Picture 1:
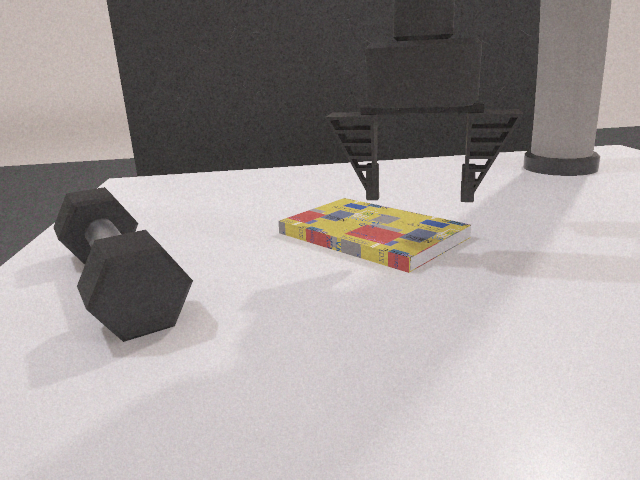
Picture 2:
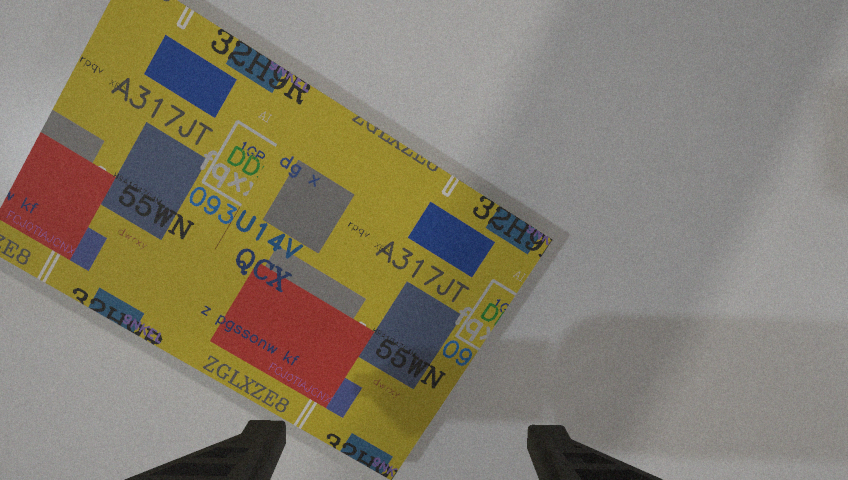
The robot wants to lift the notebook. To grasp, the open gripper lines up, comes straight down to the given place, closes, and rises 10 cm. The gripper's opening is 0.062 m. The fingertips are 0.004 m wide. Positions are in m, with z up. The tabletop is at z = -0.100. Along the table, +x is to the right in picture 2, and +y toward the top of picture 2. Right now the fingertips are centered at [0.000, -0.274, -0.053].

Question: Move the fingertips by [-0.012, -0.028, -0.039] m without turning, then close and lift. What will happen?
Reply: It slips out as the fingers close.

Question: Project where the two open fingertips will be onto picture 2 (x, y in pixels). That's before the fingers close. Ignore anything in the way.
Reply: [278, 454] and [466, 457]
